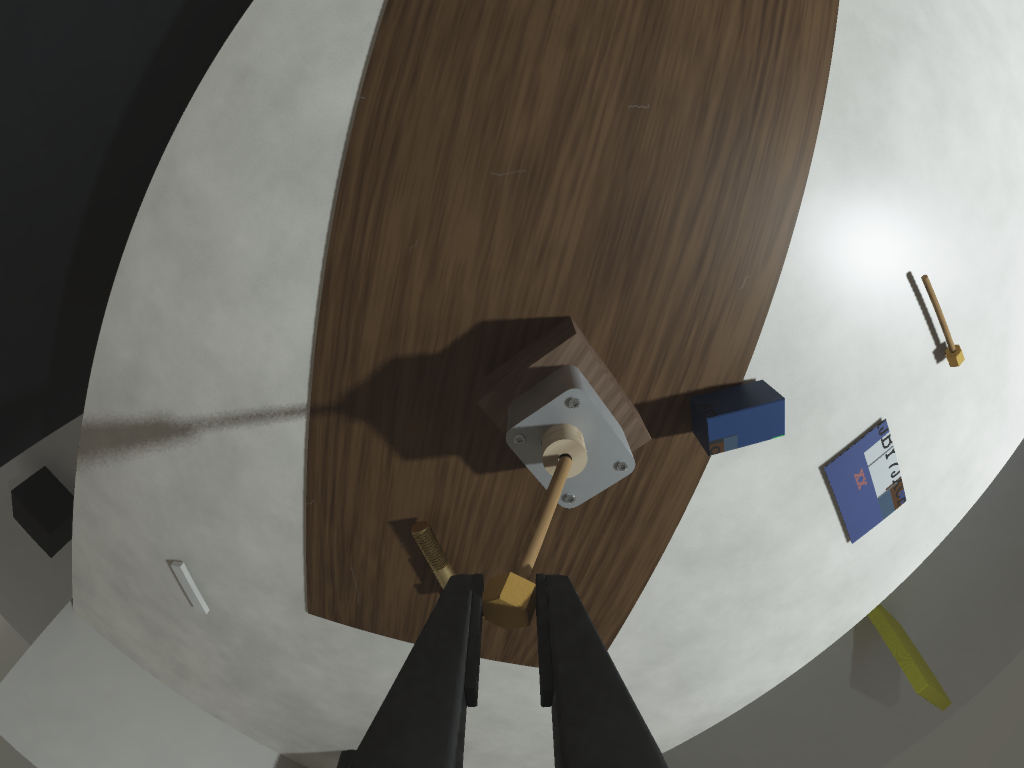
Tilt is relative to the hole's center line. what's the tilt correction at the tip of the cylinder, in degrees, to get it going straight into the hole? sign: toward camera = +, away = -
-2.3°

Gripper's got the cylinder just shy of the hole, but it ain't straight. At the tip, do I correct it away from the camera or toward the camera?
Away

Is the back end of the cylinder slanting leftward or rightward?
It slants leftward.
